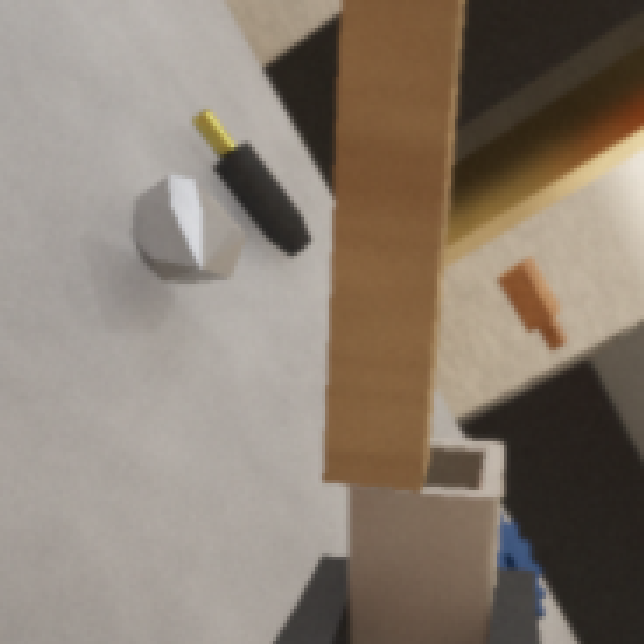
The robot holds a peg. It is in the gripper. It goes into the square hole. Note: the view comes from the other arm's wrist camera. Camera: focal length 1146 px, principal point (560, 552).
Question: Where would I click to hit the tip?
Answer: (378, 471)

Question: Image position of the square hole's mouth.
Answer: (430, 463)

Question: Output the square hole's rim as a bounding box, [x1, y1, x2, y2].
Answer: [370, 440, 484, 488]

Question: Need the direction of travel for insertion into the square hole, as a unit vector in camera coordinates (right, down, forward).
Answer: [-0.08, 0.89, 0.45]

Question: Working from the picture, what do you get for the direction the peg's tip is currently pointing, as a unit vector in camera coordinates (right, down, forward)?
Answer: [-0.12, 0.92, 0.38]

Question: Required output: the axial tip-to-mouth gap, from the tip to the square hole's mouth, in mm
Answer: 0.8 mm

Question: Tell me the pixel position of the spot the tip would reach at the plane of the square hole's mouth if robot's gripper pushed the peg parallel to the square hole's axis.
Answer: (378, 477)

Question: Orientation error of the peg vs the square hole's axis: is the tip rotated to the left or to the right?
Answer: Left

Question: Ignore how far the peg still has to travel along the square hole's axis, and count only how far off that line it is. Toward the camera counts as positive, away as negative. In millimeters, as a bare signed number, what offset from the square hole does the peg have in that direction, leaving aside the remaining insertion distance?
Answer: 5.0

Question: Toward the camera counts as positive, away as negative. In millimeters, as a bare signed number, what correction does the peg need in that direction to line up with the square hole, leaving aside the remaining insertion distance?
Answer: -5.0

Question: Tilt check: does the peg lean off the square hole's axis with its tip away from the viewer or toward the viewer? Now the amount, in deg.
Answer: Toward, 4 deg

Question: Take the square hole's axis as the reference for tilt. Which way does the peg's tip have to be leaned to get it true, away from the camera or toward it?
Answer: Away

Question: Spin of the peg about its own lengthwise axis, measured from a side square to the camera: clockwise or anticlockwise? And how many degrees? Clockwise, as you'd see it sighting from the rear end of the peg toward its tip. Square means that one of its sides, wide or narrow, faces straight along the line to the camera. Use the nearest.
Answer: Clockwise, 6 deg
